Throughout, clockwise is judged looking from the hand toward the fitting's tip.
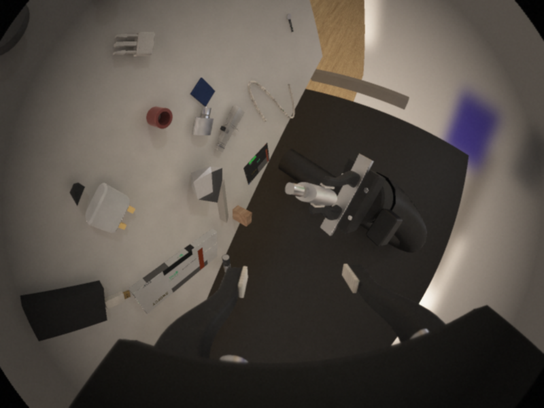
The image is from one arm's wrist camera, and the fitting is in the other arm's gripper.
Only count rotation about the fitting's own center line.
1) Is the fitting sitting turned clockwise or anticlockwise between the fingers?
Clockwise
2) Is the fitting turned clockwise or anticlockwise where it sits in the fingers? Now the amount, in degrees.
Clockwise, 20 degrees
